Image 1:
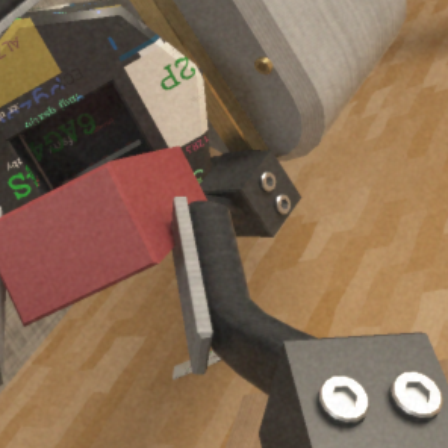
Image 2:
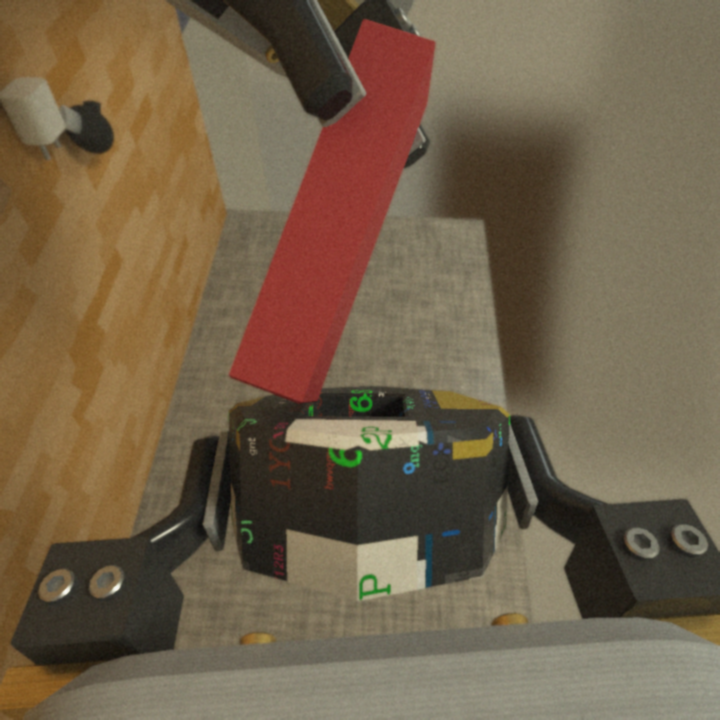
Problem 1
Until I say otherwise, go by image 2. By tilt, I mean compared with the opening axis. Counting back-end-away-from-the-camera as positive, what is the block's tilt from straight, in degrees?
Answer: 6 degrees
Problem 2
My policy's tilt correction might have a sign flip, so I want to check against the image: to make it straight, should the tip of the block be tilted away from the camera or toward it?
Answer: The tip should be tilted away from the camera.
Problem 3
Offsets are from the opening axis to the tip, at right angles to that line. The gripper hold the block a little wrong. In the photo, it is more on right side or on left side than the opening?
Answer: Left side
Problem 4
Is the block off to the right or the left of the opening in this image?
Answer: The left
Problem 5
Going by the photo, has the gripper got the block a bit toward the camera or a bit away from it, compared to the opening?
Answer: A bit toward the camera, 6.7 mm.
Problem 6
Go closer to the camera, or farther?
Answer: Farther.
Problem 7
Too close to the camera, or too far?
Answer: Too close.
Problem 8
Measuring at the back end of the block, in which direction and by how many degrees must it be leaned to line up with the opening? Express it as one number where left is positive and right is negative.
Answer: +21°
